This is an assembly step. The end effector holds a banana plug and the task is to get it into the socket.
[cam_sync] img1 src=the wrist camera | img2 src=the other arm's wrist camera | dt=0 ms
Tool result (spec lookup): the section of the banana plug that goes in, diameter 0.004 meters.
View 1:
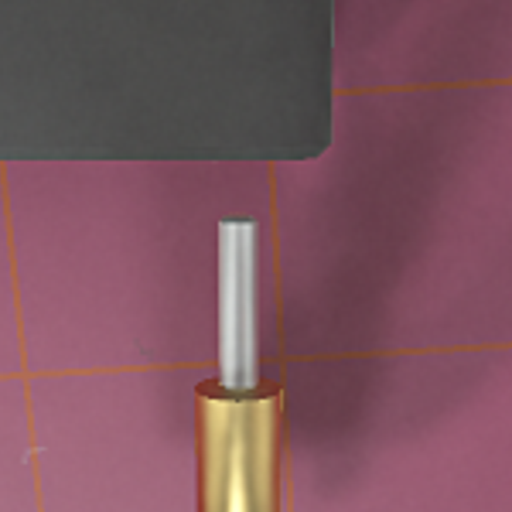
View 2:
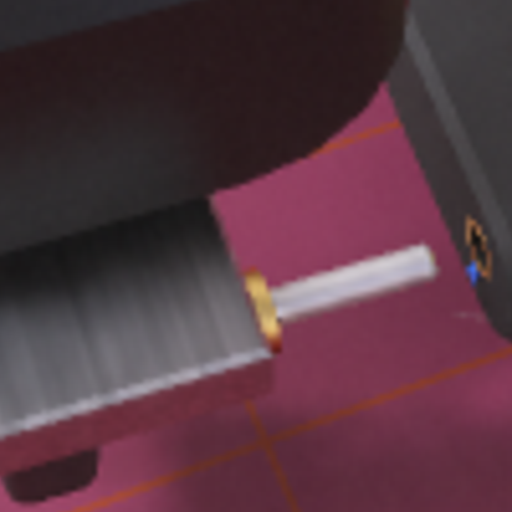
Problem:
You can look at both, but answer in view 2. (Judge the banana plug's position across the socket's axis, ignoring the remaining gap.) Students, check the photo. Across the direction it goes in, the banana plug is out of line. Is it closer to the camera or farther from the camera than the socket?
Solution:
Closer

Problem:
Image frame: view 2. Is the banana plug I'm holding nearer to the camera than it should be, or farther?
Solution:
It's nearer than it should be.

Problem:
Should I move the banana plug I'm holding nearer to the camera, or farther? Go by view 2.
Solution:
I should move it farther.
